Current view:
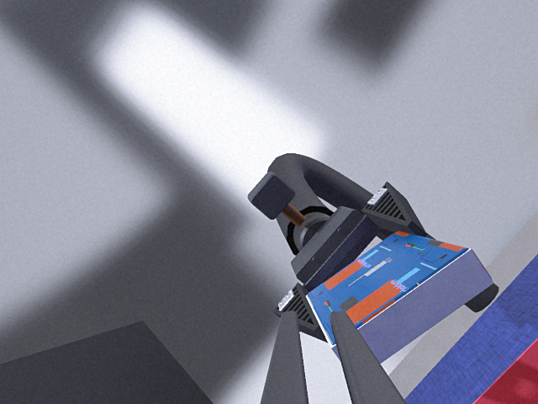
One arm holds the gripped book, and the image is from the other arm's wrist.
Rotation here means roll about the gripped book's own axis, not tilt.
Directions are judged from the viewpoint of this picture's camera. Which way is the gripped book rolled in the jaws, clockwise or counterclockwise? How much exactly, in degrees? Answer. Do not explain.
clockwise, 14°
